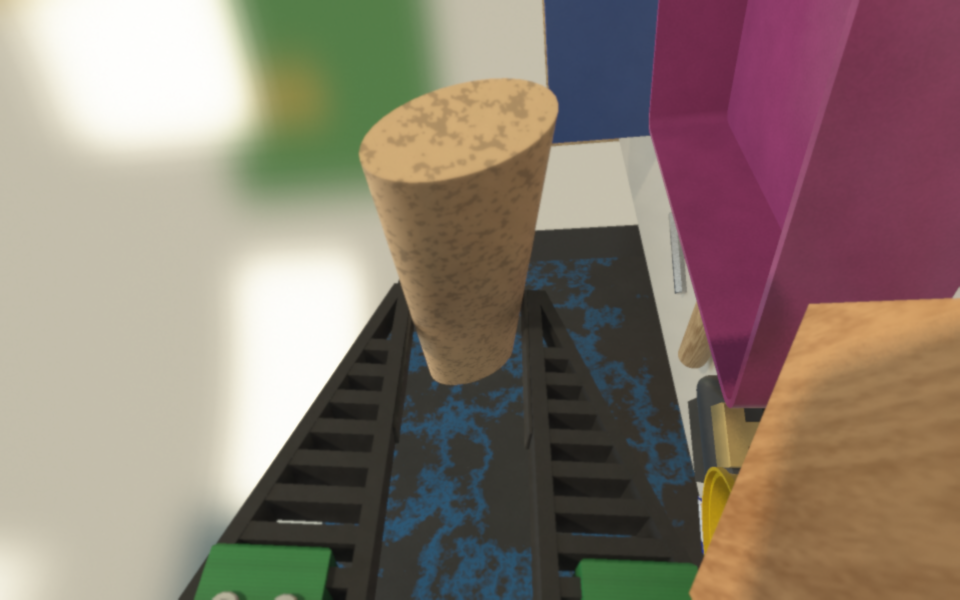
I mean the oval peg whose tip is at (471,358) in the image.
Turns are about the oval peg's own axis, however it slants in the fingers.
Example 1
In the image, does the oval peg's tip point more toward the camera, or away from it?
away

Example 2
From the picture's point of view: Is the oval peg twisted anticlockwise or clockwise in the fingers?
anticlockwise

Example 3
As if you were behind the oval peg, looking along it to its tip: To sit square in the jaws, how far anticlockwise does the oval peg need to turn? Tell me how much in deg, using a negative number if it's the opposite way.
-24
